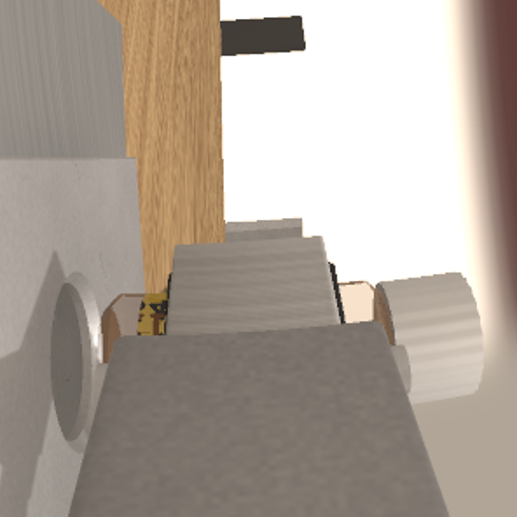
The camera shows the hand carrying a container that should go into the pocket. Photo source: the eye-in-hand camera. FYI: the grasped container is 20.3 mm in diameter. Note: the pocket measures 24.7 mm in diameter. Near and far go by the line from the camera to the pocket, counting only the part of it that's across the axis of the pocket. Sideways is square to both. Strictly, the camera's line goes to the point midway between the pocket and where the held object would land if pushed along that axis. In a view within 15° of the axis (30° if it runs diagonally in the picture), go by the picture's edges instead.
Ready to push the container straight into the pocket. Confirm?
Yes. It's lined up and straight, so slide it straight in.
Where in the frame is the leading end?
[111, 359]
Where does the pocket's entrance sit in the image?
[80, 362]
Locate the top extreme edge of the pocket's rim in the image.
[80, 283]
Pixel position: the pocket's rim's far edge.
[101, 363]
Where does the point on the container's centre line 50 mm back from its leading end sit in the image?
[450, 334]
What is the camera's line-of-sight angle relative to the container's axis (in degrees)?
76.3°
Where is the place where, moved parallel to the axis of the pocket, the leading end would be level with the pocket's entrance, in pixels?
[80, 359]
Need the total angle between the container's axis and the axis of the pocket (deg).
0.0°
